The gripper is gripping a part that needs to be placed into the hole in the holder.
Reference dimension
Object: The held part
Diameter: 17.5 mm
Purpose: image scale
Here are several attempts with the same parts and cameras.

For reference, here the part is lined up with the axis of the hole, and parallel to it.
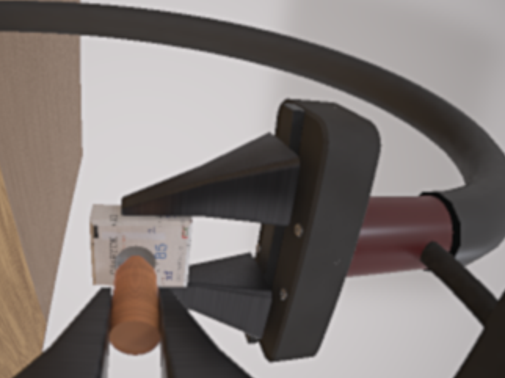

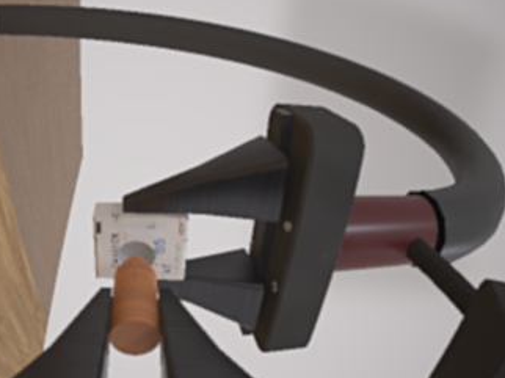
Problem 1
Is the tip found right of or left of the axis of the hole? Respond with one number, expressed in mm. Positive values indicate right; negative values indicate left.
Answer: -0.3
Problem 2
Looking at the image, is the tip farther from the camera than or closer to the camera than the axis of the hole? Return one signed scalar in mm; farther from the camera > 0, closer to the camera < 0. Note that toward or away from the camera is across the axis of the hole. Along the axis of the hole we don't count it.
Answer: -5.1
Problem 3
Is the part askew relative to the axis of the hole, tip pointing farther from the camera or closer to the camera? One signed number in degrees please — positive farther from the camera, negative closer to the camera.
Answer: 0
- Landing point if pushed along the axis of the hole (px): [135, 248]

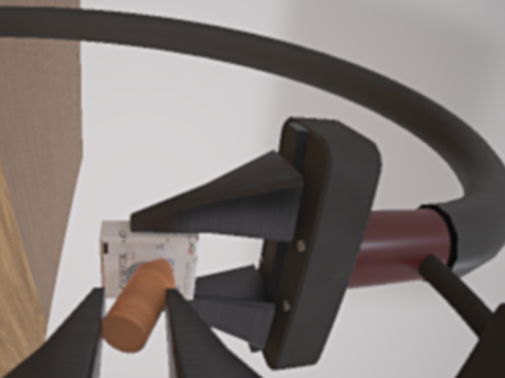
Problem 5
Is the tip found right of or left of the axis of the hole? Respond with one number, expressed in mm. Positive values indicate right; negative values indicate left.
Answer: 8.3
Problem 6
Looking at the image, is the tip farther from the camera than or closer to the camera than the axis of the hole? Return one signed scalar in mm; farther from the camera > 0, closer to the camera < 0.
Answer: -7.9
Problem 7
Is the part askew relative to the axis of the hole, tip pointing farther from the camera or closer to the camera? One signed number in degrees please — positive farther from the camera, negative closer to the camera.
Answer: 3
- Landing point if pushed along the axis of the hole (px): [162, 262]

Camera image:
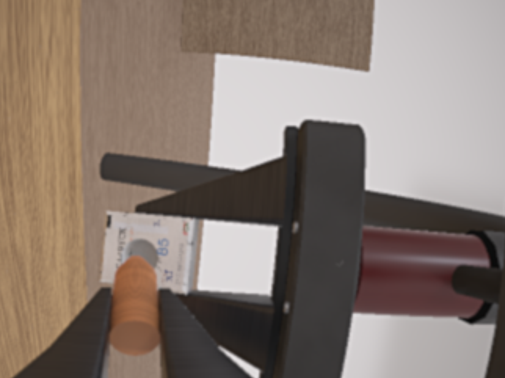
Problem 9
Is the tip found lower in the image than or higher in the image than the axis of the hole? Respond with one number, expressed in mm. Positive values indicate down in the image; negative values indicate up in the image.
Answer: 2.1
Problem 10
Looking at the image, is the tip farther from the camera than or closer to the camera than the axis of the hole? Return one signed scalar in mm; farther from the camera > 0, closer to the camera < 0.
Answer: -1.7
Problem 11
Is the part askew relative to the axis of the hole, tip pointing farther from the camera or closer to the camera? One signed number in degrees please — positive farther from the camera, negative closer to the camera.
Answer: 10
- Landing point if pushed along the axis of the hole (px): [143, 261]

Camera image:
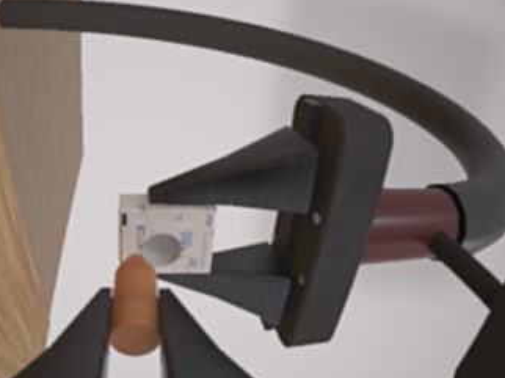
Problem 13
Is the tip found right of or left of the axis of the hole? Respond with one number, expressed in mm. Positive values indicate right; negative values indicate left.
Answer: -11.6
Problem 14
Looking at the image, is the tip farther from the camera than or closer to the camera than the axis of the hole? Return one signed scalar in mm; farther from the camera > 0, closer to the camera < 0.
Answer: -0.6
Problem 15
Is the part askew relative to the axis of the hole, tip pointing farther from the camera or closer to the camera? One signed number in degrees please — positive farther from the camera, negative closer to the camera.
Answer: -3
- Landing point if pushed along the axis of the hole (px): [136, 250]

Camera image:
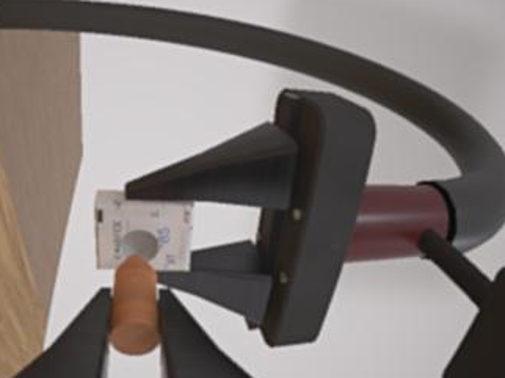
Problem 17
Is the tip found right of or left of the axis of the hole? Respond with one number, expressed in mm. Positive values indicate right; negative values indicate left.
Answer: -1.6
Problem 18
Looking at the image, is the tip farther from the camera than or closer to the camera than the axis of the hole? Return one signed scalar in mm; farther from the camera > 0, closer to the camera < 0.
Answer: 2.8
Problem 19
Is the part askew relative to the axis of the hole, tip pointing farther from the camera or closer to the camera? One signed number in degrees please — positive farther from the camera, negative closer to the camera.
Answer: -2
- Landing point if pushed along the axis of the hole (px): [135, 252]

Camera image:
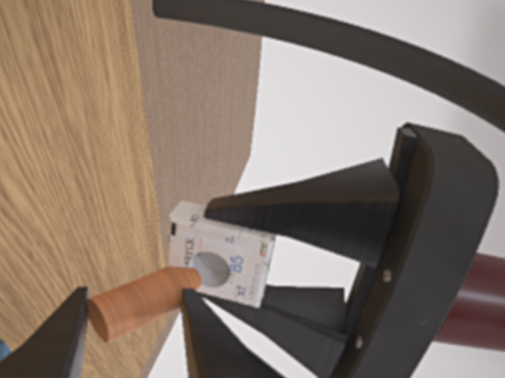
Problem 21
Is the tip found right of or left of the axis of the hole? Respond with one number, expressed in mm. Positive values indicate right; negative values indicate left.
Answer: -3.7
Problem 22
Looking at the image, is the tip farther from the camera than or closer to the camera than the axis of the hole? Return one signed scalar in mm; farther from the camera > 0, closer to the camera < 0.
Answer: 4.3
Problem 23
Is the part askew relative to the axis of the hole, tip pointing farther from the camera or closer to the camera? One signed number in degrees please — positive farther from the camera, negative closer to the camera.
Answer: -12
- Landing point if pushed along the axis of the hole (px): [197, 272]

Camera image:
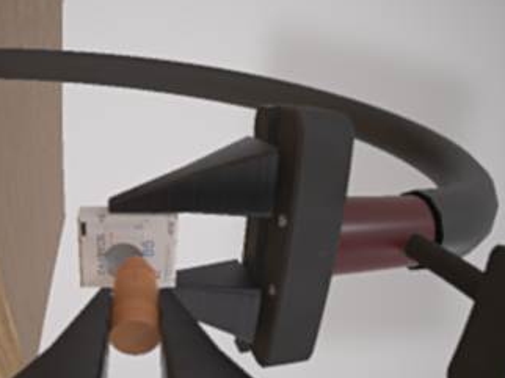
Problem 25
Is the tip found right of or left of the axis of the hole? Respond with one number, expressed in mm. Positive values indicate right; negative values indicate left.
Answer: 5.3
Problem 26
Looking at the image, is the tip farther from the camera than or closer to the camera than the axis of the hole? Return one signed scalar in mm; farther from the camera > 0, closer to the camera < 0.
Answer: 0.5
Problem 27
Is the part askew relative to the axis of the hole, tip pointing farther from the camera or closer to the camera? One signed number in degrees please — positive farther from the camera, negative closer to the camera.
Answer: -9
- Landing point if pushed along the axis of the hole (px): [135, 262]
